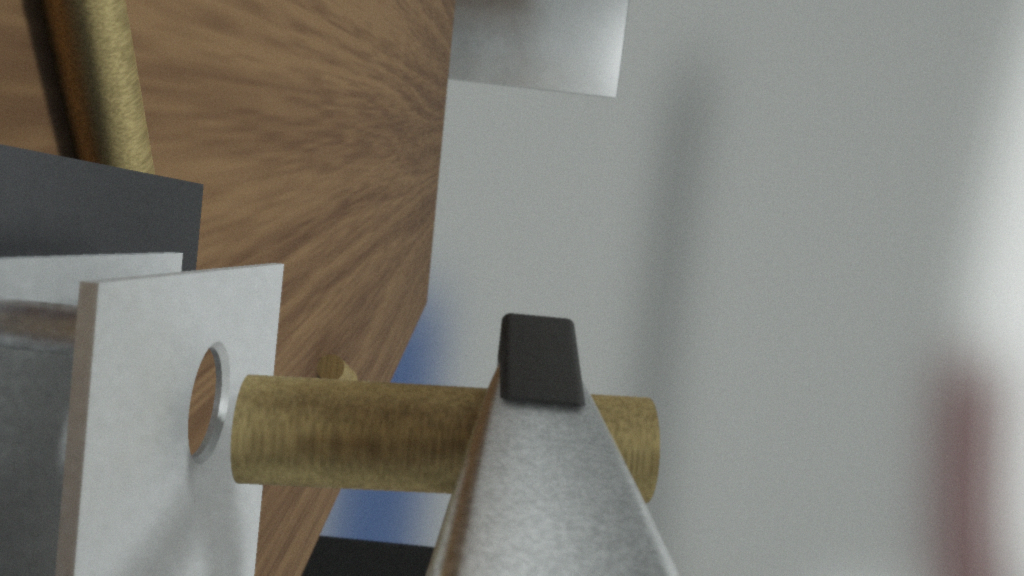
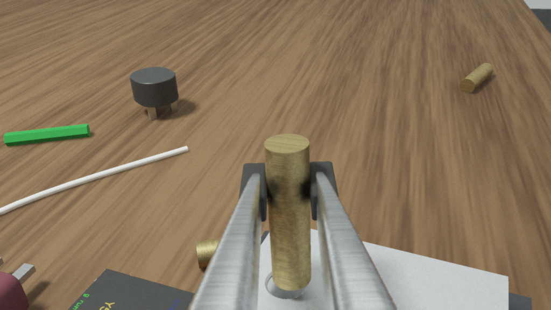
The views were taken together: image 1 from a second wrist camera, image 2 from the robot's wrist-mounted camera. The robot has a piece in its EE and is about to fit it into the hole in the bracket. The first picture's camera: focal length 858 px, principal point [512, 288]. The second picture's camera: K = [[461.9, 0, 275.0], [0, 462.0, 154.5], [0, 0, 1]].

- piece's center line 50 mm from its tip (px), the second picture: [287, 158]
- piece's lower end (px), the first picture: [244, 428]
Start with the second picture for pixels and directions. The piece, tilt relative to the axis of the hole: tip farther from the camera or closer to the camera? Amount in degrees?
closer, 3.9°
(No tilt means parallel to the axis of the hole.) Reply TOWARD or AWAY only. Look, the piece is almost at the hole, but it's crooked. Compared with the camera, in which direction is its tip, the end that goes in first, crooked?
TOWARD
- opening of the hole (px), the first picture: [210, 402]
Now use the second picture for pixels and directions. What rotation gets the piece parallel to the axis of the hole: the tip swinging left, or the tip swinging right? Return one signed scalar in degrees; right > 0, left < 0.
-0.7
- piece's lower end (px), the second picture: [291, 276]
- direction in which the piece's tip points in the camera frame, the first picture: [-0.99, -0.07, -0.08]
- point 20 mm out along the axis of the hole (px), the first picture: [356, 417]
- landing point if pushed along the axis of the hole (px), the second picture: [292, 286]
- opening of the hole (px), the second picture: [286, 282]
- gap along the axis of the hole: 0.0052 m
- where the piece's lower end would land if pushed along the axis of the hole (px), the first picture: [205, 424]
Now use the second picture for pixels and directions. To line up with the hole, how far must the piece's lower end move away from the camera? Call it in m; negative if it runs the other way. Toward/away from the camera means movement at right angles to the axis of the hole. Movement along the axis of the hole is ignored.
0.0022
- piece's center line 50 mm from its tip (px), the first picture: [607, 447]
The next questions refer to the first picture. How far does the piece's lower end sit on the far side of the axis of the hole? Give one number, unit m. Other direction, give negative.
-0.0005
